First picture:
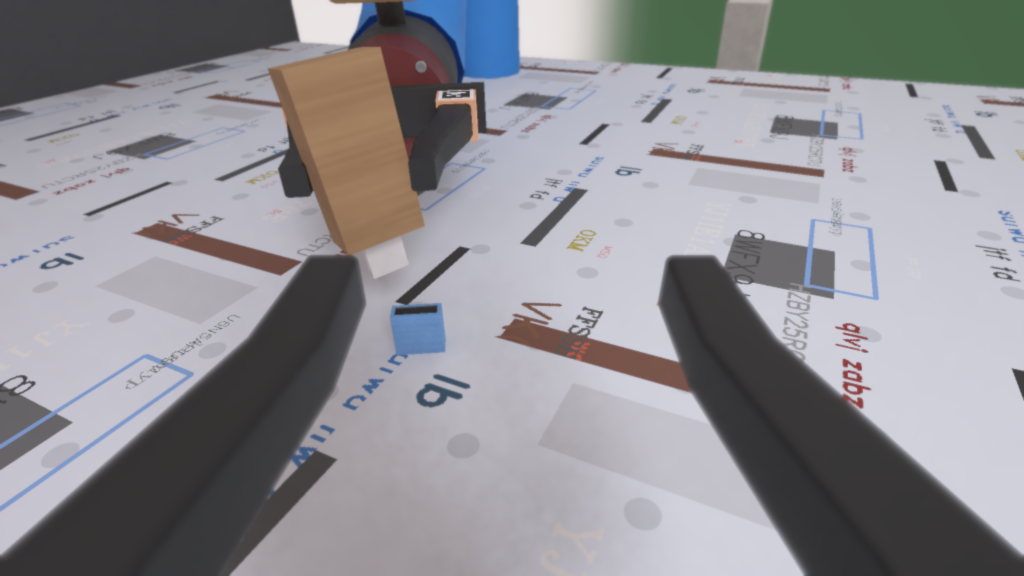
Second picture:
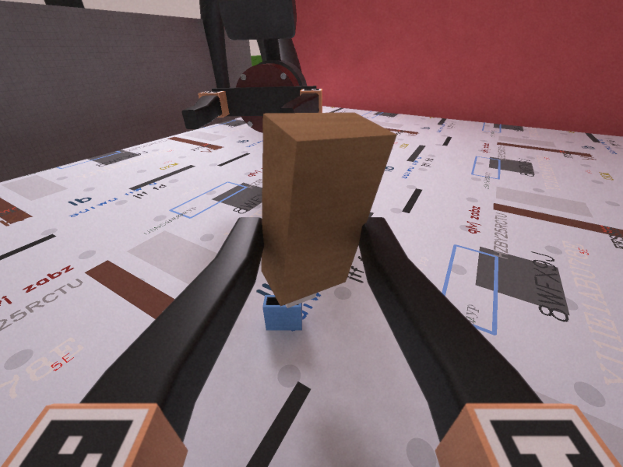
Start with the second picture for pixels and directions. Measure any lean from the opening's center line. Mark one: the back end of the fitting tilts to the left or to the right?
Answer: right
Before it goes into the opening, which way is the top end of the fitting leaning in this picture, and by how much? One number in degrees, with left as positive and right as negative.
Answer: -7°
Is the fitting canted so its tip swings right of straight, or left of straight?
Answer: Left
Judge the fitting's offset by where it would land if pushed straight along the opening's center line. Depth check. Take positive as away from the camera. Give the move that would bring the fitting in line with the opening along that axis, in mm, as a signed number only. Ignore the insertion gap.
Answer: +10.8
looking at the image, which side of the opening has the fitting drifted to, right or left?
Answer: right
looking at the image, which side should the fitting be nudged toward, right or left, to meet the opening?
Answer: left
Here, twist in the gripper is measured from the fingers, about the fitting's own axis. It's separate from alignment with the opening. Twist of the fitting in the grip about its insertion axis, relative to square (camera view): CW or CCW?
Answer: CCW
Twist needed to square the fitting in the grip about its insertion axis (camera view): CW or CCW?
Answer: CW
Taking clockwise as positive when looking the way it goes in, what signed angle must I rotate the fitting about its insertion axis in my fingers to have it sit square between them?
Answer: 30°
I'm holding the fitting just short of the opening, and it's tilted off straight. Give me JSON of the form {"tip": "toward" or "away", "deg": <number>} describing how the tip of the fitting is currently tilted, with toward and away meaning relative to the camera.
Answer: {"tip": "away", "deg": 5}
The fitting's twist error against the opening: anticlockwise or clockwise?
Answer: The twist error is anticlockwise.
